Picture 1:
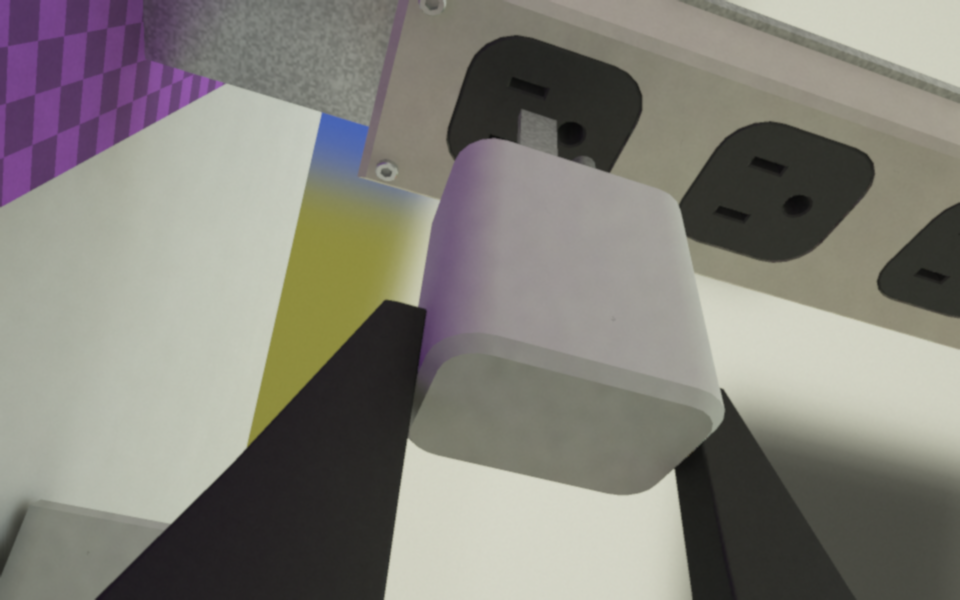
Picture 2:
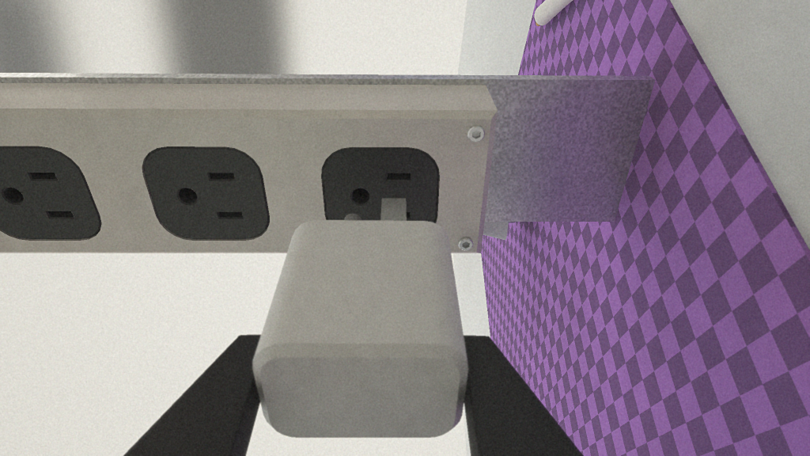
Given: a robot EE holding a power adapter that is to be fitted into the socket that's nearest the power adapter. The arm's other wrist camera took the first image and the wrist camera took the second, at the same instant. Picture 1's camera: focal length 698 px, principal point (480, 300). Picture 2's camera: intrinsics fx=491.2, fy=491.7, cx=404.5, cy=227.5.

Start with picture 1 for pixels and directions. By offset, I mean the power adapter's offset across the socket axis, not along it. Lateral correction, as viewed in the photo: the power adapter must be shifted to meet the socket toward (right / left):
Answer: Left
